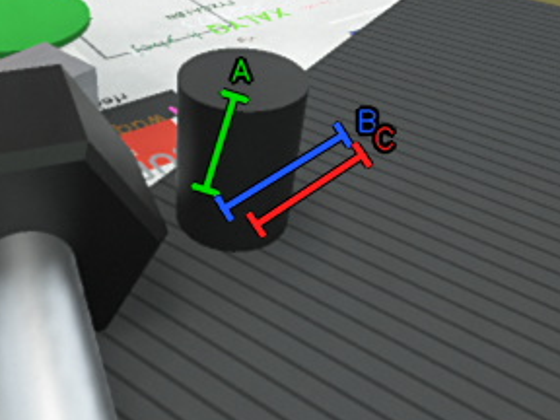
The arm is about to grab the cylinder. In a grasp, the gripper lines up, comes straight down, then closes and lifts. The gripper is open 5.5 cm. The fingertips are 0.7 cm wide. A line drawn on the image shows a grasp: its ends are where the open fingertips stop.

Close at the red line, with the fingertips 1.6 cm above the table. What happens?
A finger catches its edge, and pushes it aside.
